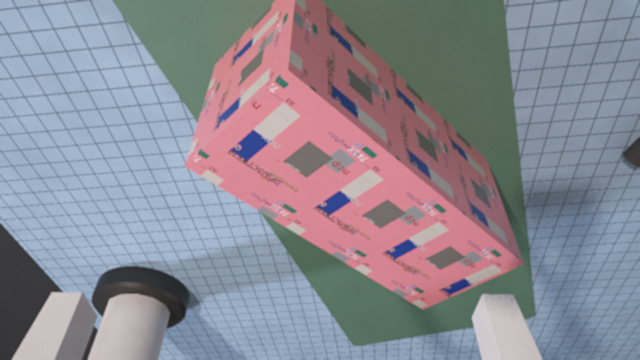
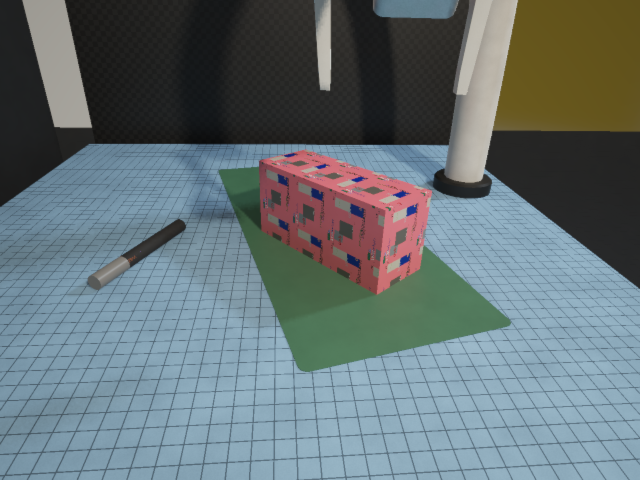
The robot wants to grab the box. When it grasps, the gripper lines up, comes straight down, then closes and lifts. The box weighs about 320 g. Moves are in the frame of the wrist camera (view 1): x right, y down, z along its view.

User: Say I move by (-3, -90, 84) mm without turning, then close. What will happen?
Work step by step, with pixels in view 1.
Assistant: Open fingertips: (177, 48) and (406, 48)
Their height above the table: 70 mm
Way in: clear.
The fingers overlap it by 22 mm from their tips.
They meet a corner or a slope.
That's too steep for friction to hold.
Answer: It slips out as the fingers close.
